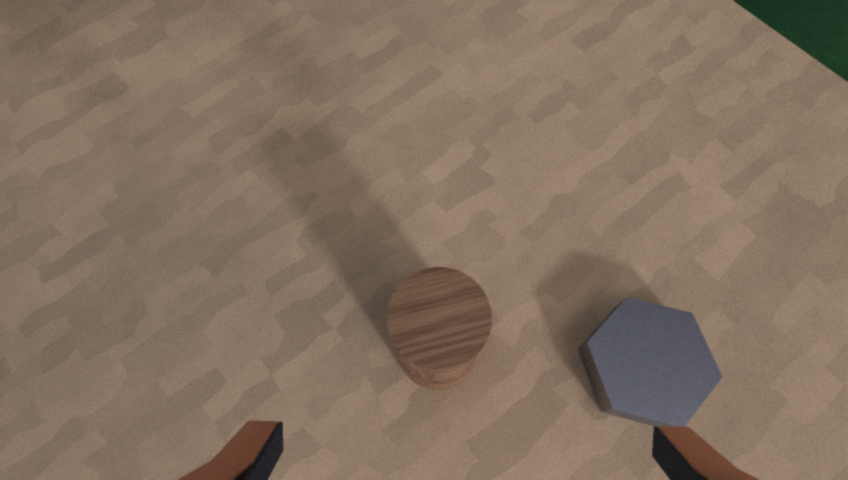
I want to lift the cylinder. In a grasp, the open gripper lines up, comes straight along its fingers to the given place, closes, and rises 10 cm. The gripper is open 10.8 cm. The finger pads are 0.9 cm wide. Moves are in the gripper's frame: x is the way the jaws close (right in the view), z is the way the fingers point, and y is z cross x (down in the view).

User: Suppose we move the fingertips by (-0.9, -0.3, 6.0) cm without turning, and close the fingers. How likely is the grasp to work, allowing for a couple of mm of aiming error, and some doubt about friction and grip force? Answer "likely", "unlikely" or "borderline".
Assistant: borderline

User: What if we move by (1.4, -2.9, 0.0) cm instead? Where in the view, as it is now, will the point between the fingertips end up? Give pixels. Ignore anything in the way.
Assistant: (518, 344)

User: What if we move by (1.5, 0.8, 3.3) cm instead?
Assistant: (502, 412)
